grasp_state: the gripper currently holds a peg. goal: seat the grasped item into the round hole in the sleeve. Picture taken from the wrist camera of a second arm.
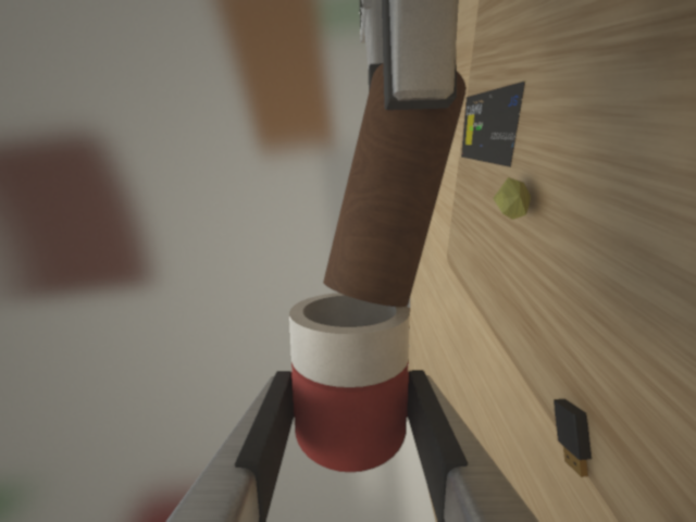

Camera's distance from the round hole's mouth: 8.9 cm
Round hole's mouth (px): [349, 308]
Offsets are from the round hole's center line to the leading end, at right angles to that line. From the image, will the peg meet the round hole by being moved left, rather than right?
Yes
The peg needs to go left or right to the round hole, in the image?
Left
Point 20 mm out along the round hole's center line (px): [349, 250]
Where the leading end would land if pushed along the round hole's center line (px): [365, 302]
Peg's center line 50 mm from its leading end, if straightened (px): [365, 147]
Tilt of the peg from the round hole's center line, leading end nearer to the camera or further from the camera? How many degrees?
Nearer, 4 deg
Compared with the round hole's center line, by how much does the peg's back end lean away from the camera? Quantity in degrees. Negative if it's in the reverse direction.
4
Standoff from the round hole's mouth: 4.3 mm
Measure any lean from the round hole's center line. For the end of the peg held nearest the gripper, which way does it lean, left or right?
right
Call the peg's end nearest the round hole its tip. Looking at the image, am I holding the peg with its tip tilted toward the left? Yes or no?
Yes
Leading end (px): [365, 291]
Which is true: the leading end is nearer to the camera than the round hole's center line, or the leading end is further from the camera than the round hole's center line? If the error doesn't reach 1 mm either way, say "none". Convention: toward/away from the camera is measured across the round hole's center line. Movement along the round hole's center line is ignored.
Further
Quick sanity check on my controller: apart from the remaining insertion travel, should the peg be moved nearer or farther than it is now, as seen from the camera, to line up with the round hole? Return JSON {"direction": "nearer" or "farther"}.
{"direction": "nearer"}
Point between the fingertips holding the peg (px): [403, 133]
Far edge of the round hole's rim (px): [350, 295]
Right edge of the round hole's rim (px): [395, 308]
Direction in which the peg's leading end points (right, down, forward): [-0.24, 0.97, 0.08]
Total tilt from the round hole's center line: 15 deg
